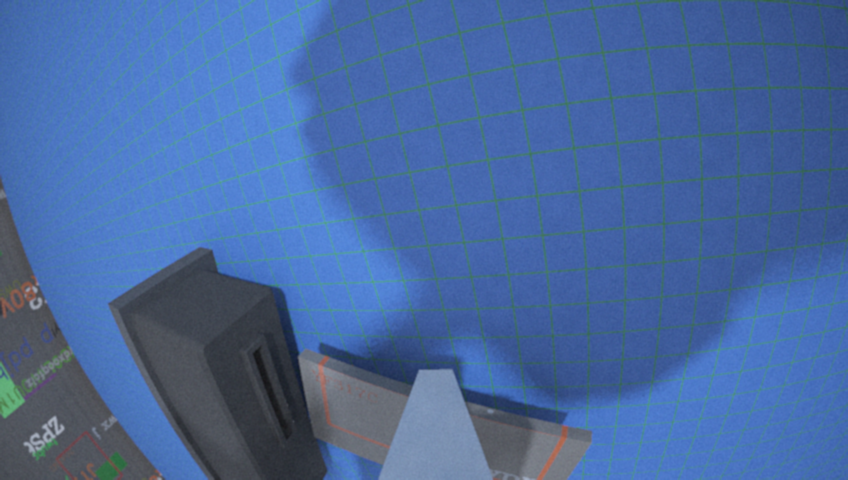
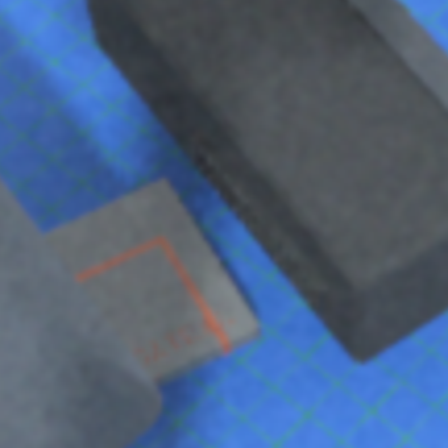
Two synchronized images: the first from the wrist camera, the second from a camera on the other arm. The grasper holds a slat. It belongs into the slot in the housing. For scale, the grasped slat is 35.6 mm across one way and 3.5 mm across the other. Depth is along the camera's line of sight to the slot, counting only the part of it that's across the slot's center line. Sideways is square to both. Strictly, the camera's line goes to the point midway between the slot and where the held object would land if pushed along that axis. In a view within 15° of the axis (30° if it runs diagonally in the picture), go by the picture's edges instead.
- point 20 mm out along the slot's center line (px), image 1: [335, 420]
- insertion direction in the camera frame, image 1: [-0.94, -0.12, 0.31]
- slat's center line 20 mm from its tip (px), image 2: [111, 304]
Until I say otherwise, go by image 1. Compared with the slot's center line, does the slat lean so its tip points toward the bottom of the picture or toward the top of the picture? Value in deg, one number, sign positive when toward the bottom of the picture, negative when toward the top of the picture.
-3
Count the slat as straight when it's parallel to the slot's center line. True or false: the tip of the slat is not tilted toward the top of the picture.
False
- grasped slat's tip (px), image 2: [213, 255]
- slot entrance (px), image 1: [274, 397]
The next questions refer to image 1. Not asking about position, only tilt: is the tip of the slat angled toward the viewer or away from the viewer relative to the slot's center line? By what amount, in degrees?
toward, 5 degrees
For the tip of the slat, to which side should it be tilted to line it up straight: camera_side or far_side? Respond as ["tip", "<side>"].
["tip", "far_side"]
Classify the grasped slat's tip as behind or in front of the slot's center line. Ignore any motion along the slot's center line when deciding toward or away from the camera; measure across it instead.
behind
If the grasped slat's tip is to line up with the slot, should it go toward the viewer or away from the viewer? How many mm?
toward, 5.1 mm
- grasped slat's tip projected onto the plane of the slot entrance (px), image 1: [287, 389]
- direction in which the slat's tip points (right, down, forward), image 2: [0.86, -0.45, 0.23]
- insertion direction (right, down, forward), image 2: [0.81, -0.53, 0.26]
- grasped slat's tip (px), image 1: [309, 397]
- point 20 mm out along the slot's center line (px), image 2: [157, 281]
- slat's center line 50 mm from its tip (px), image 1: [483, 457]
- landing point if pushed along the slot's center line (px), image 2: [249, 233]
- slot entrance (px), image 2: [253, 223]
